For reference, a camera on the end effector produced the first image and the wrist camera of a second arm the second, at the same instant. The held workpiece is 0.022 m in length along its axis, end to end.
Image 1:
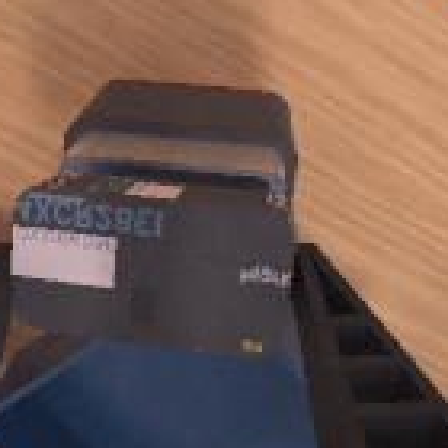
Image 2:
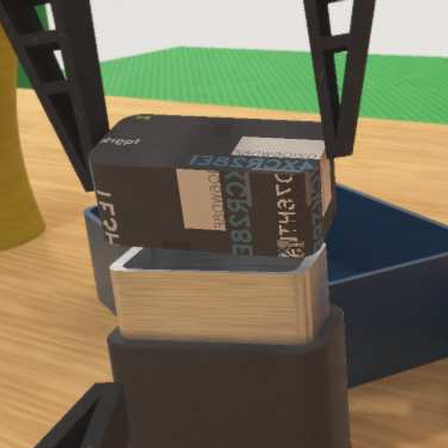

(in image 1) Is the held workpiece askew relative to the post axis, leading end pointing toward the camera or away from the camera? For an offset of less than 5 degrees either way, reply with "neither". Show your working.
If it were straight, the held workpiece would be seen about 26° from end-on
It's seen about 16° from end-on
Its rear end leans 26 - 16 = 10° toward the camera, so its leading end points away from the camera
Final answer: Away
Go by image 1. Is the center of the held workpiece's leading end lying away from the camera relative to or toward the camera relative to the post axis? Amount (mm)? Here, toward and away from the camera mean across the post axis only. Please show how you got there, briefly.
Image 1: leading end at [164, 247], post at [168, 215]
Image 2: leading end at [221, 222], post at [219, 255]
Let g be the gap along the axis, d the offset away from image 1's camera, and s the offset to the right in image 1
s ≈ 1.0 mm
In image 1 it looks 7.2 mm out along the axis: 0.39 g + 0.92 d - 0.01 s = 7.2
In image 2 it looks 8.2 mm out along the axis: 0.95 g + 0.27 d + 0.16 s = 8.2
Solving: g = 7.1 mm, d = 4.8 mm
Final answer: Away, 4.8 mm
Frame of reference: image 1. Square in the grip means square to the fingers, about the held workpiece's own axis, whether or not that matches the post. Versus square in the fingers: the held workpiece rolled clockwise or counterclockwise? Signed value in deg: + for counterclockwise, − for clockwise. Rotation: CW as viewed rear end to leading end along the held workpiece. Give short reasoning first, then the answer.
Across its leading end, its midline runs from [44, 233] to [290, 262]
Square in the fingers, that would run from [44, 243] to [290, 252]
So it's rolled about 5° clockwise
Final answer: -5
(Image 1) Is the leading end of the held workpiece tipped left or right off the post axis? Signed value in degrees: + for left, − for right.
-5
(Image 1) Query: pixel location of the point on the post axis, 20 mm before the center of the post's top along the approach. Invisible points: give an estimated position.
[158, 252]
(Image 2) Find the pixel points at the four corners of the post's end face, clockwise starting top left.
[104, 270], [143, 238], [328, 240], [305, 274]
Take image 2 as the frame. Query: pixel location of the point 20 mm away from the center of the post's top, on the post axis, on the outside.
[210, 177]
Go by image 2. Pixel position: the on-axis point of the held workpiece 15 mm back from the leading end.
[215, 168]
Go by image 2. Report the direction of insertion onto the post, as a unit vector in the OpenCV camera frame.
[0.06, 0.91, 0.42]
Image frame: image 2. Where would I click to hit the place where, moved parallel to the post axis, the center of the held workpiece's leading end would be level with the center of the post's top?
[224, 249]
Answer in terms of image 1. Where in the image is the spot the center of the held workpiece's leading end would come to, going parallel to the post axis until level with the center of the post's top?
[168, 234]
